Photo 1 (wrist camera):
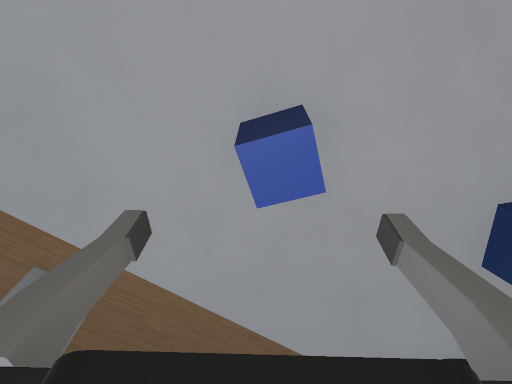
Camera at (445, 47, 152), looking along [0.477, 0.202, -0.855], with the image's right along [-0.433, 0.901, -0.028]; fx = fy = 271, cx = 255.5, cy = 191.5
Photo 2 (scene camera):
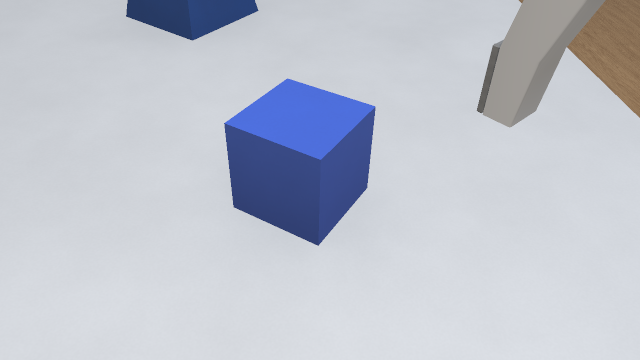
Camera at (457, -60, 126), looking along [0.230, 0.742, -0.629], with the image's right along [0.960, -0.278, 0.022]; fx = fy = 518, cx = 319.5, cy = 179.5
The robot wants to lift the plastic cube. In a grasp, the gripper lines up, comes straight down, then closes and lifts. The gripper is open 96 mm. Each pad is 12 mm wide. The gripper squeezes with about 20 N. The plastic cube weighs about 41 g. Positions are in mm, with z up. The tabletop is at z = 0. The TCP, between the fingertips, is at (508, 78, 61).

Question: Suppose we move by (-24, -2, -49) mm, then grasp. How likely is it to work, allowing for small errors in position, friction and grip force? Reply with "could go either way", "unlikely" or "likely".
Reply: likely

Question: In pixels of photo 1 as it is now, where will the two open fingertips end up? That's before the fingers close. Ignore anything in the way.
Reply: (190, 132) and (371, 133)

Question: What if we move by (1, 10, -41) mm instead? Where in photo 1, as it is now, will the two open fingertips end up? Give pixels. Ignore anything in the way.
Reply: (192, 184) and (365, 185)
